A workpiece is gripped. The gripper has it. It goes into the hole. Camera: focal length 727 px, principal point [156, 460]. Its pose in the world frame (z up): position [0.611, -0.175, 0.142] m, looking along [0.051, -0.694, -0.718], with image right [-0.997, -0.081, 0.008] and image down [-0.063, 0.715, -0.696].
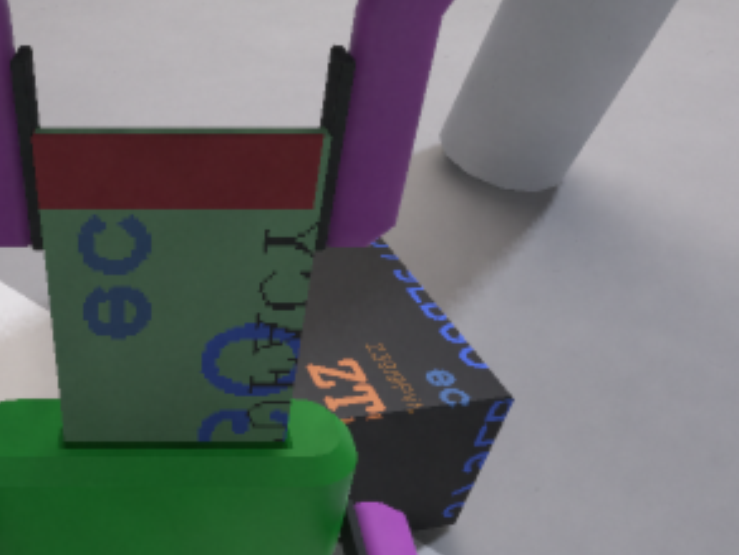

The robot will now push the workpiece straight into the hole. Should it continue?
Yes. It's lined up and straight, so slide it straight in.

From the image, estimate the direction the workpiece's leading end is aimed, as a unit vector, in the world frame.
[-0.01, 0.08, -1.00]

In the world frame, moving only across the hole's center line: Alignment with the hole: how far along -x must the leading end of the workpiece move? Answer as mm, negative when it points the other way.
0.0

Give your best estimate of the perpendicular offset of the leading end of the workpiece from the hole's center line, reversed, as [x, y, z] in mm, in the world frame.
[0.0, 0.0, 0.0]

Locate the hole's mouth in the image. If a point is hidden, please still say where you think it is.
[174, 437]

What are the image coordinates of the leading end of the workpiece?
[174, 436]

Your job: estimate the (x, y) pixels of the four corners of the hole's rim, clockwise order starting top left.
[63, 429], [285, 429], [288, 445], [61, 445]

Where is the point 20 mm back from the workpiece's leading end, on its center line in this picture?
[178, 267]

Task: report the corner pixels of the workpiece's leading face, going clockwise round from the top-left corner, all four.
[66, 430], [282, 430], [285, 442], [64, 442]

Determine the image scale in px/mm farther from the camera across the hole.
5.8

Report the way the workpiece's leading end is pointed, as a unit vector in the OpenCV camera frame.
[0.00, 0.75, 0.66]

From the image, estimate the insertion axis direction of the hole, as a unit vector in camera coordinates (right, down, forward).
[0.00, 0.75, 0.66]

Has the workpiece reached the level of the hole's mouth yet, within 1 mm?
Yes

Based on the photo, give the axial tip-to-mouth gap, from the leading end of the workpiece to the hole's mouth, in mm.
0.2

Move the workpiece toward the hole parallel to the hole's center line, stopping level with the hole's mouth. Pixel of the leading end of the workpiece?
[174, 437]
